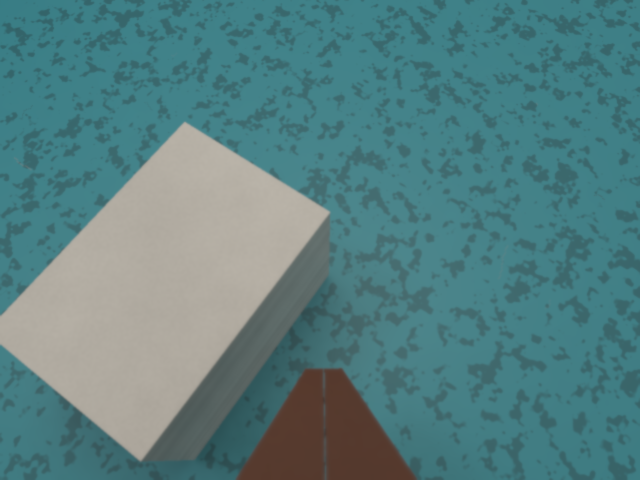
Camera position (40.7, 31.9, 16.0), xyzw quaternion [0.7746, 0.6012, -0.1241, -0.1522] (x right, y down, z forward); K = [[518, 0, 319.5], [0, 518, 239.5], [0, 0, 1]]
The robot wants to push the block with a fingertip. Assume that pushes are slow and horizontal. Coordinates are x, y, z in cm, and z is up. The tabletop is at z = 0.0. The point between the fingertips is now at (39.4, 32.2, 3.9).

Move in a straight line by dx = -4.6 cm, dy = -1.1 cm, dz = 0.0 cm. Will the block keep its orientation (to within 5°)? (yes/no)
no

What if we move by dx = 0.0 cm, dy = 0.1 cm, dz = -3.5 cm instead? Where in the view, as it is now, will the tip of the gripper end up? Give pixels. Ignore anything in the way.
(327, 404)

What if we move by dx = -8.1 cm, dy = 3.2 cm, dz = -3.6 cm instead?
(355, 150)

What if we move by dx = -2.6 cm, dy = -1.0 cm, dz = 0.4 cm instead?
(256, 287)
